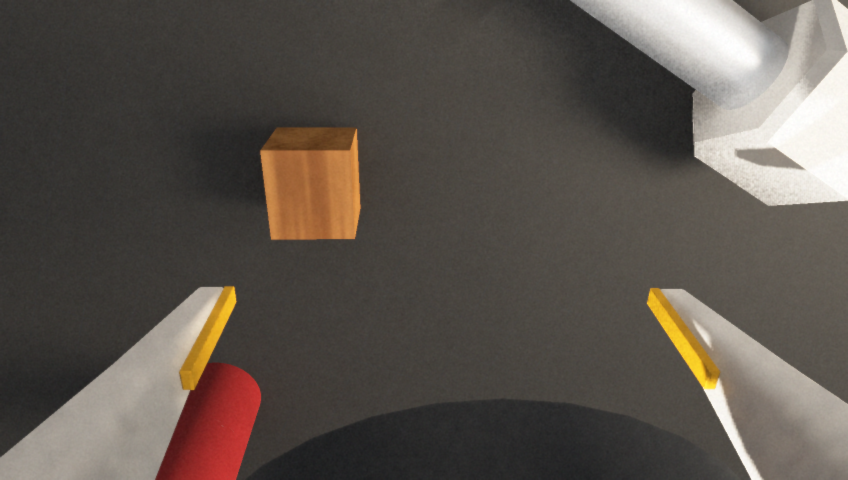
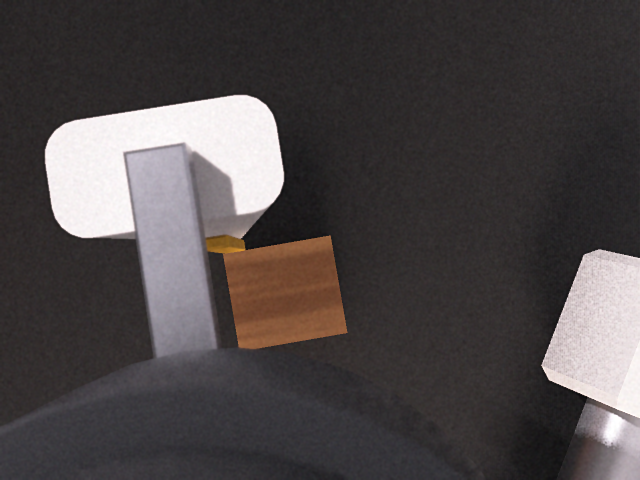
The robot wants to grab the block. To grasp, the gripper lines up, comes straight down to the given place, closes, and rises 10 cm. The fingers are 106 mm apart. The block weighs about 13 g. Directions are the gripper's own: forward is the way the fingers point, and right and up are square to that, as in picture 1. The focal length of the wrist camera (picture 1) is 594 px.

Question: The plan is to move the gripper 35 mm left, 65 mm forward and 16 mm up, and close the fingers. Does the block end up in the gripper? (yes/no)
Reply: yes

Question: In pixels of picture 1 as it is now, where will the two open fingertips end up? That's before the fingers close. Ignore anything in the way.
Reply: [175, 151] and [487, 155]

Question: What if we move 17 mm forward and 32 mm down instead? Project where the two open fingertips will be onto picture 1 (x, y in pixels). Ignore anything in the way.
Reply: [262, 353] and [608, 354]

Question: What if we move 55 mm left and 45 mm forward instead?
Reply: [96, 219] and [428, 221]
